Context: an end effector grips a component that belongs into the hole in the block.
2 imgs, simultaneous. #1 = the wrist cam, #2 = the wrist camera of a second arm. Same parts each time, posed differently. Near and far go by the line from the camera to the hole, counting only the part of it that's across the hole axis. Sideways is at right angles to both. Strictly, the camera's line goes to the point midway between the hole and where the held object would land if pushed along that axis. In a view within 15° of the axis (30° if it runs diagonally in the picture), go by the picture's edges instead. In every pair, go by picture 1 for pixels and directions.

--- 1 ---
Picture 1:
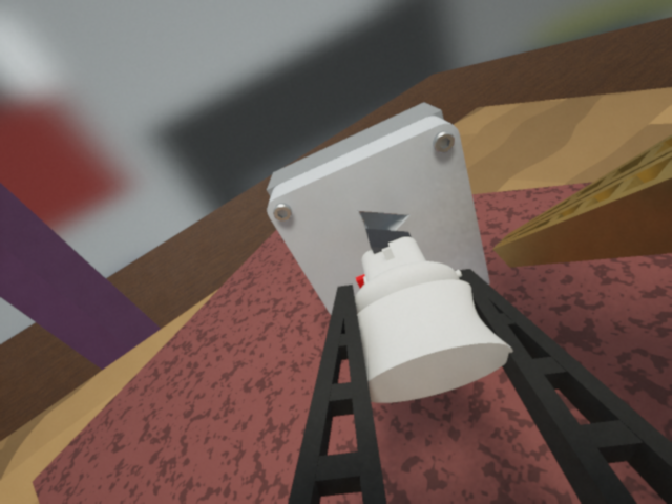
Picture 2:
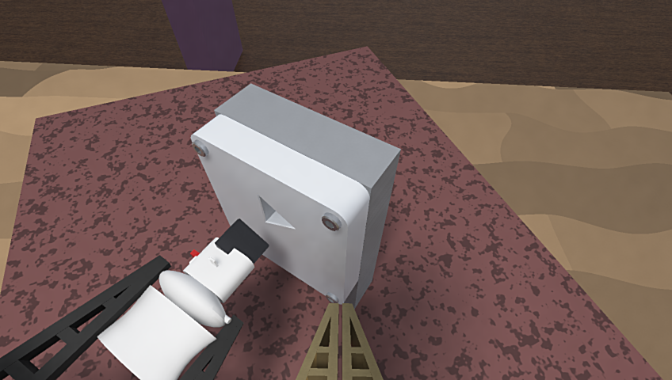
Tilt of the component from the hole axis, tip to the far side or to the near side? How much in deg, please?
0.0°
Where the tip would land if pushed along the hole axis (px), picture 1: (379, 225)
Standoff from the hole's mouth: 10.9 mm

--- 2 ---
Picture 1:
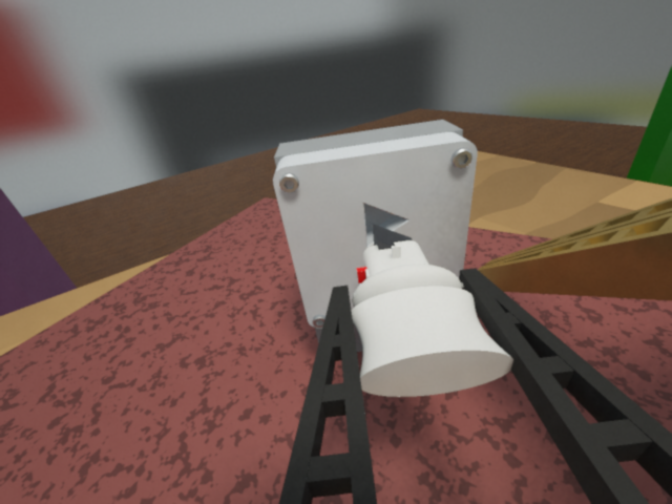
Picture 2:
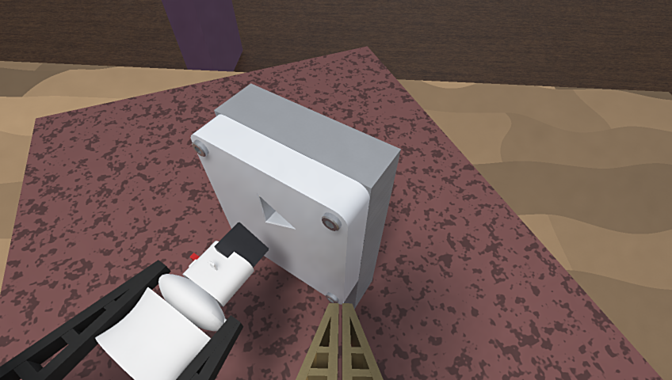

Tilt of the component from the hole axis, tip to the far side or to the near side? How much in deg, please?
0.0°
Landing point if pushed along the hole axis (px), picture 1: (379, 224)
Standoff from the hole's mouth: 11.8 mm

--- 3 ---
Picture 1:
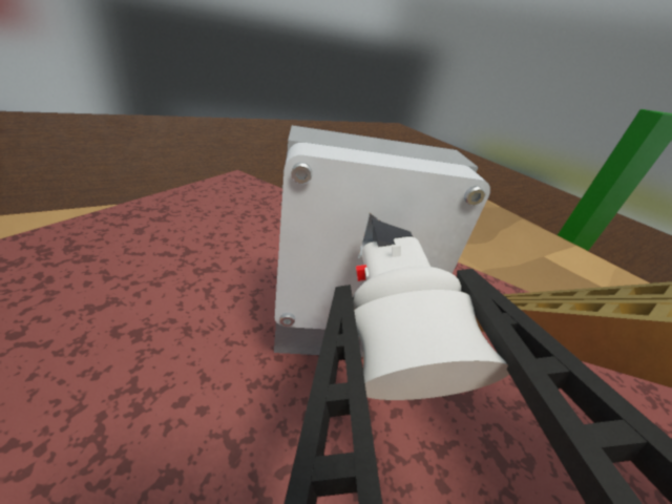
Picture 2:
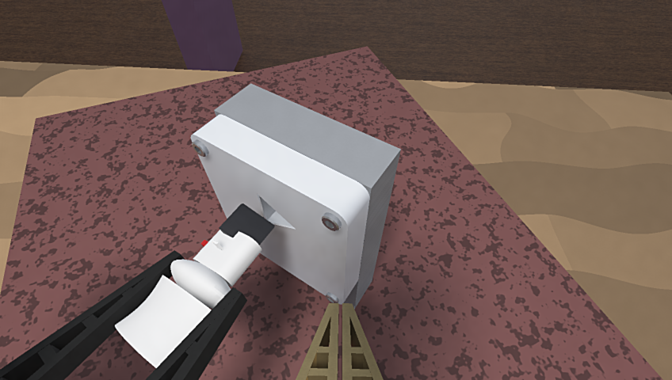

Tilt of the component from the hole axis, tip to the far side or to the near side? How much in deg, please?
3.2° to the near side
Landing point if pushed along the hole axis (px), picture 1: (381, 224)
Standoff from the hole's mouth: 6.2 mm

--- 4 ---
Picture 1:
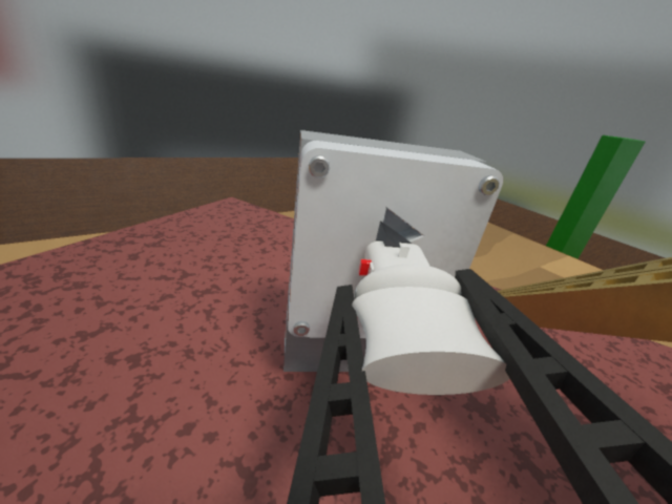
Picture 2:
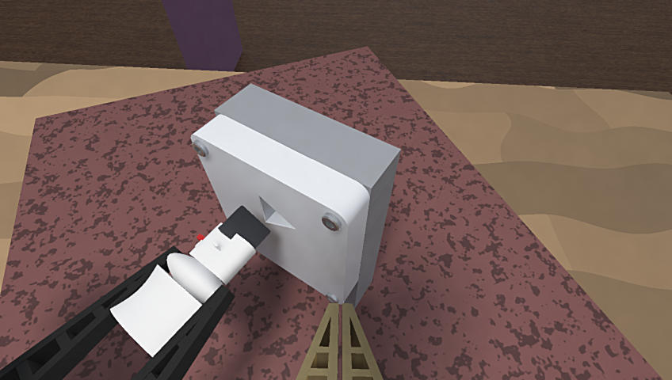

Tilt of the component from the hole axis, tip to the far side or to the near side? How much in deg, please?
1.3° to the near side
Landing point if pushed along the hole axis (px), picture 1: (383, 233)
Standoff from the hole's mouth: 5.3 mm

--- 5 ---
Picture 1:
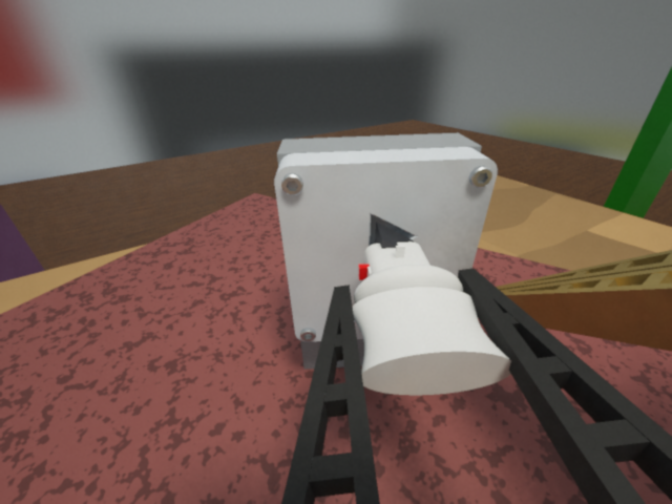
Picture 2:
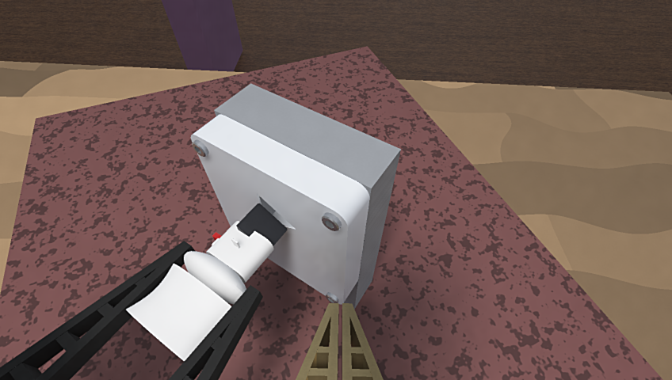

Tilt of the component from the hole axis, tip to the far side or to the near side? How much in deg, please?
0.0°
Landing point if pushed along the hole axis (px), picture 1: (386, 237)
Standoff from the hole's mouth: 1.5 mm

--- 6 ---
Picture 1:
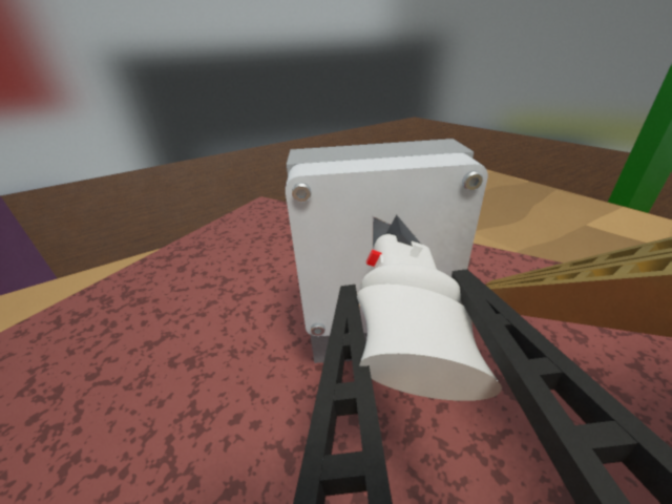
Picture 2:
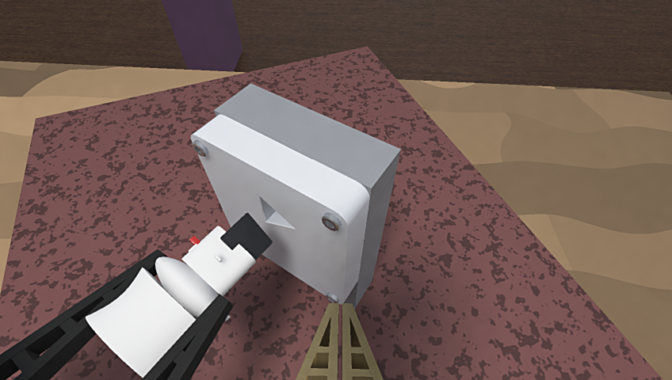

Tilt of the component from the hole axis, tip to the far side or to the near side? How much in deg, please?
1.6° to the near side
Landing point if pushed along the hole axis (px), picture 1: (392, 221)
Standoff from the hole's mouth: 9.8 mm
